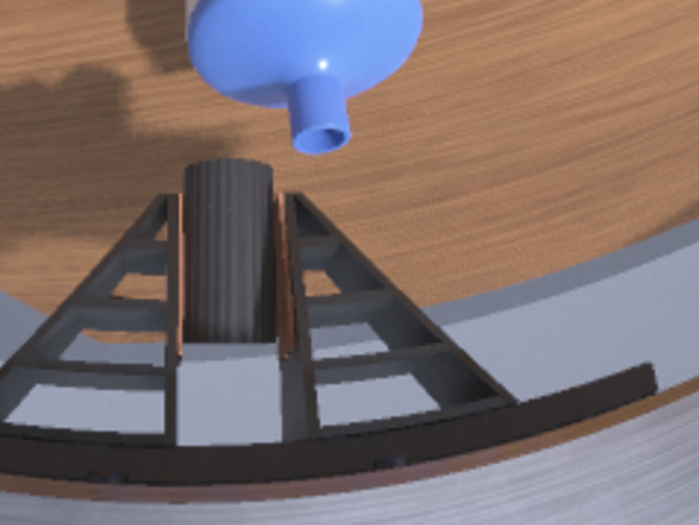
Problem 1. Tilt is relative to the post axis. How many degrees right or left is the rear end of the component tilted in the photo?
3° left.

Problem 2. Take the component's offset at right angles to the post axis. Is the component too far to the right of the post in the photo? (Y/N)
N

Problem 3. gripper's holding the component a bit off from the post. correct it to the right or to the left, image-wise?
to the right

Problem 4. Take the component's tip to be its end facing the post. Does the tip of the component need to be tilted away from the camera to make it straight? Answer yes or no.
yes

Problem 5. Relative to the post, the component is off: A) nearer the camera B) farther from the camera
B

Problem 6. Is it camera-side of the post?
No.

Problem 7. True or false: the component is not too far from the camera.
False
